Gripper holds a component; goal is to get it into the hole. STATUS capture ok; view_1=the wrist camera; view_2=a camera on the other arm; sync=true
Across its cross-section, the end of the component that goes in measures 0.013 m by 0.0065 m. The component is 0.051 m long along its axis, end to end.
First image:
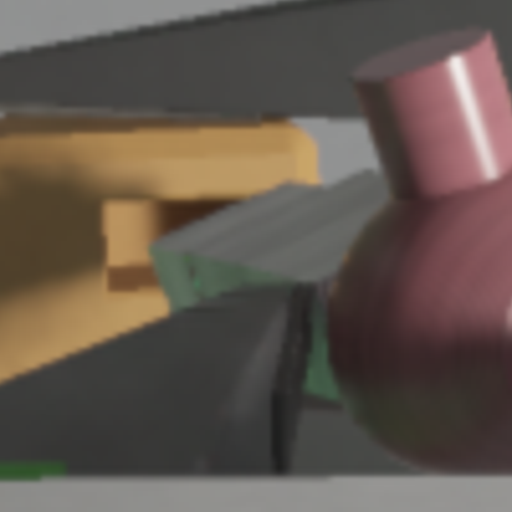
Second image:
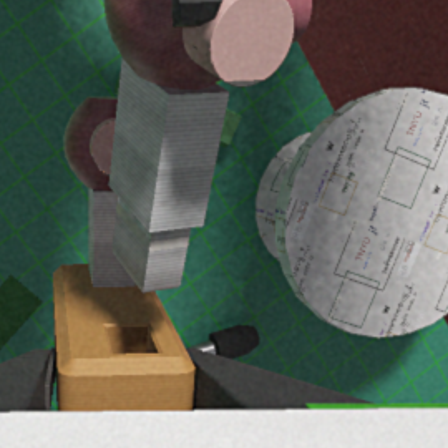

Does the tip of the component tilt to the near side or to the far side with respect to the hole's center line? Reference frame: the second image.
Far side
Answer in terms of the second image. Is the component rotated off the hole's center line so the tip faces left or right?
Left
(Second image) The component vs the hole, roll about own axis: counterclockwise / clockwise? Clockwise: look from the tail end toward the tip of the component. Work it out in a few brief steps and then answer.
Across its tip, its midline runs from (127, 272) to (161, 267)
Matched to the hole, that would run from (125, 269) to (163, 270)
So it's rolled about 18° counterclockwise
Answer: Counterclockwise
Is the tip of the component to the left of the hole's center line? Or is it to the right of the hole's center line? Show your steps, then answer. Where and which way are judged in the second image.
Tip at (144, 269), hole at (131, 337)
Gap along the axis ≈ 12.5 mm
Pushed straight in, it lands at (142, 340)
Its miss has a component of 11.3 px right
Scale that way ≈ 5.83 px/mm
Offset = 11.3 / 5.83 = 1.9 mm
Answer: Right
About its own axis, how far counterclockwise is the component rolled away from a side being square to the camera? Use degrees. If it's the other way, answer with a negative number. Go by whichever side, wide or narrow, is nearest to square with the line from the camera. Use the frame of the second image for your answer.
+29
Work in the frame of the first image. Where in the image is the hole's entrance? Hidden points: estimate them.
(191, 244)
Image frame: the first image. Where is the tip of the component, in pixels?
(228, 249)
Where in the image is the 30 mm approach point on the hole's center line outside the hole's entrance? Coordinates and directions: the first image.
(240, 320)
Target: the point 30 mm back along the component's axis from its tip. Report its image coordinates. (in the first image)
(418, 292)
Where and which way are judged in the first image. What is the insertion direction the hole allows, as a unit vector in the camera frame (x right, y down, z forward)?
[-0.23, -0.16, 0.96]
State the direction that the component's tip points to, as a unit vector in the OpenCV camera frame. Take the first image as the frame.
[-0.51, -0.08, 0.86]
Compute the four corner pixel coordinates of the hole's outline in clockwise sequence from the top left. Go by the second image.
(106, 324), (147, 323), (159, 351), (113, 352)
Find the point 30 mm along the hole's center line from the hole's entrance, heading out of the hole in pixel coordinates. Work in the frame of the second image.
(135, 161)
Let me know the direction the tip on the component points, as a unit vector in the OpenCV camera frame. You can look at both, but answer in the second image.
[-0.09, 0.81, 0.58]
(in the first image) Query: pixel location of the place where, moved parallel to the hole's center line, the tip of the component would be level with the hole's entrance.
(208, 222)
